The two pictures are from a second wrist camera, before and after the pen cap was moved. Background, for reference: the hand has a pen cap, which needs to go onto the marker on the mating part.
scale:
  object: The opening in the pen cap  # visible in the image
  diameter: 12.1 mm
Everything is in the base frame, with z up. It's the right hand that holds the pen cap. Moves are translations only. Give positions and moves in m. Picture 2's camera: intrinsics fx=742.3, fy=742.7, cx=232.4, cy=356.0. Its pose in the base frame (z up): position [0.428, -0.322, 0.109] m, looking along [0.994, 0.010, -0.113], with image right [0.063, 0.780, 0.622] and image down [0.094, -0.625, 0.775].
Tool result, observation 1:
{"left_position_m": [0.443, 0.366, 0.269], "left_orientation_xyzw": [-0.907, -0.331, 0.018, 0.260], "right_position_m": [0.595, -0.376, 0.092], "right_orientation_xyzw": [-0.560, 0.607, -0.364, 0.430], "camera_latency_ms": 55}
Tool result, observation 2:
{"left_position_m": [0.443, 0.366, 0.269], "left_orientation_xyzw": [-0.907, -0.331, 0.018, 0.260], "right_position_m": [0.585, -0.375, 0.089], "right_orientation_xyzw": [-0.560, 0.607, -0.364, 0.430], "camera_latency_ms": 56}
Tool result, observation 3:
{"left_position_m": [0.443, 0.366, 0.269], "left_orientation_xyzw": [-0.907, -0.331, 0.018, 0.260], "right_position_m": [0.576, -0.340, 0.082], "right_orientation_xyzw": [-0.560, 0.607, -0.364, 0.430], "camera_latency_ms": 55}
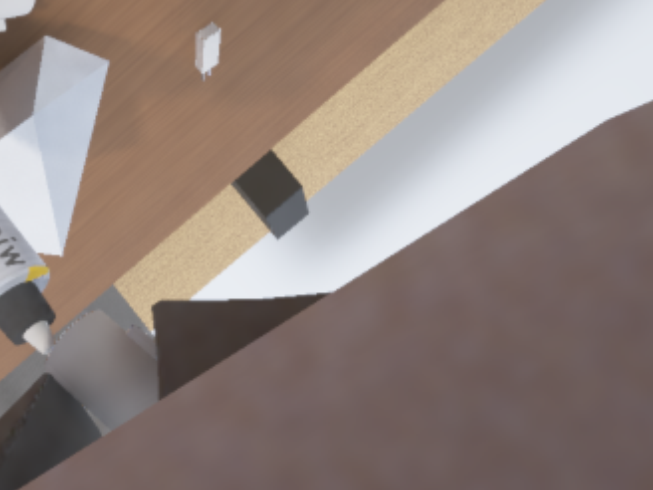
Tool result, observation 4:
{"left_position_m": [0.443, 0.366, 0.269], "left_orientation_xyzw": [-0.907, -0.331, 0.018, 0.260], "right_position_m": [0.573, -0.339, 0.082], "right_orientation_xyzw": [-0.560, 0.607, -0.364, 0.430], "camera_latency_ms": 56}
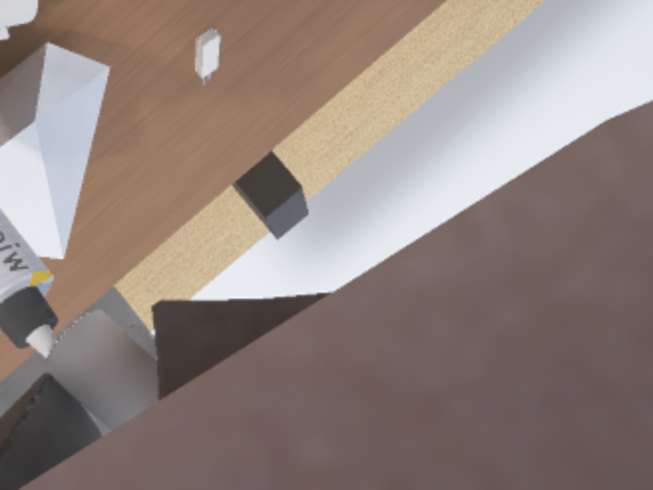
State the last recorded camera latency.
56 ms
